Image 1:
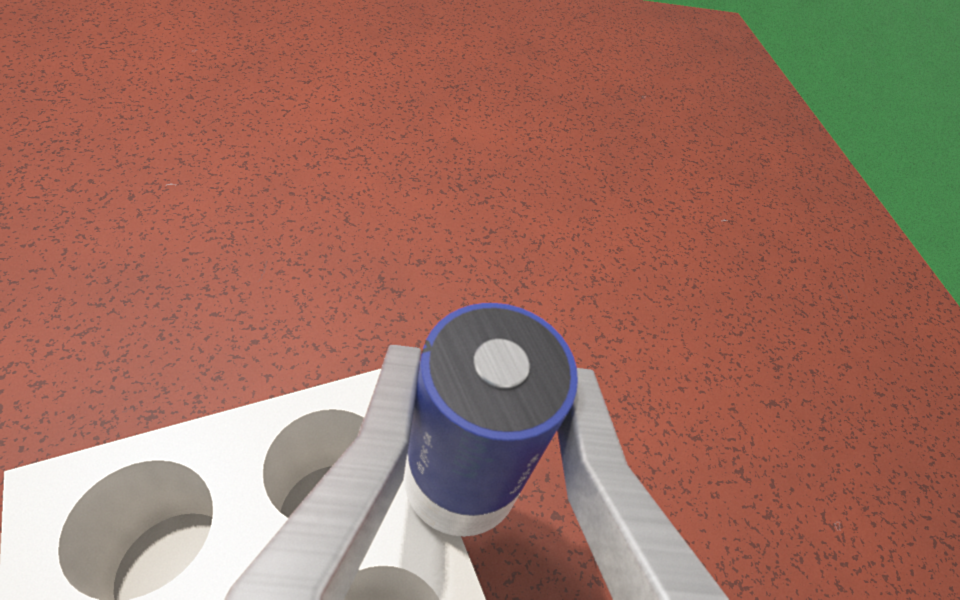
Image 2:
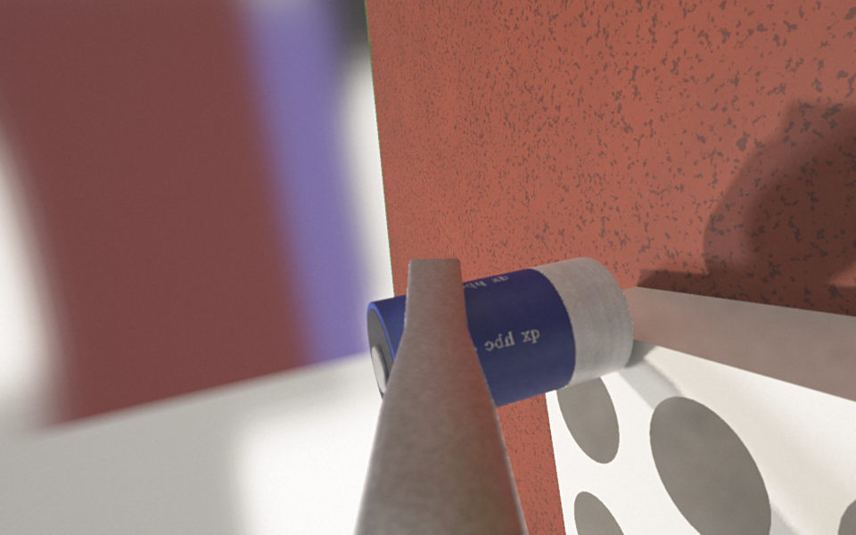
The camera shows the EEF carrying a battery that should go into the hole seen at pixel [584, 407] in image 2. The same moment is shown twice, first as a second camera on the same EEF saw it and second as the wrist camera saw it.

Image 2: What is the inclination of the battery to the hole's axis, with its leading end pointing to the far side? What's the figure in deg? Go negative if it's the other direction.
1
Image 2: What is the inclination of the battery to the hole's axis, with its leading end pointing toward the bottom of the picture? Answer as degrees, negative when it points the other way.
0
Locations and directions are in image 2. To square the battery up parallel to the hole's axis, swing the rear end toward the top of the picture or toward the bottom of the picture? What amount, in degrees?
0°
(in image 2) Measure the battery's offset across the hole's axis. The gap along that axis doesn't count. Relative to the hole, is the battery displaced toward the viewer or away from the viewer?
Toward the viewer
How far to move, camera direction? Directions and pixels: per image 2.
29.1 mm away from the camera.
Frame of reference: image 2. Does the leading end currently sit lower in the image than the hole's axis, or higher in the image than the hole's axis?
higher
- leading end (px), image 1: (461, 476)
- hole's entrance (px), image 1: (327, 464)
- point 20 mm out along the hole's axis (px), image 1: (324, 432)
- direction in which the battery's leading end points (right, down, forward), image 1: [-0.17, 0.62, 0.77]
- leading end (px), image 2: (593, 314)
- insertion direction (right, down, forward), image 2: [0.94, -0.18, 0.28]
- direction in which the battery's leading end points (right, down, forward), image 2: [0.94, -0.19, 0.30]
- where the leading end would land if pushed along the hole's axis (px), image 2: (604, 312)
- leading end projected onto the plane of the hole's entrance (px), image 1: (460, 481)
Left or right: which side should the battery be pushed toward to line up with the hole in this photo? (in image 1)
left
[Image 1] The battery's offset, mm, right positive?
38.3 mm
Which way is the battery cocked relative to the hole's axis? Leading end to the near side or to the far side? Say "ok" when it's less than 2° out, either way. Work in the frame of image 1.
ok
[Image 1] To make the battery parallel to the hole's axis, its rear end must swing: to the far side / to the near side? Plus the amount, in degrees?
1° to the far side
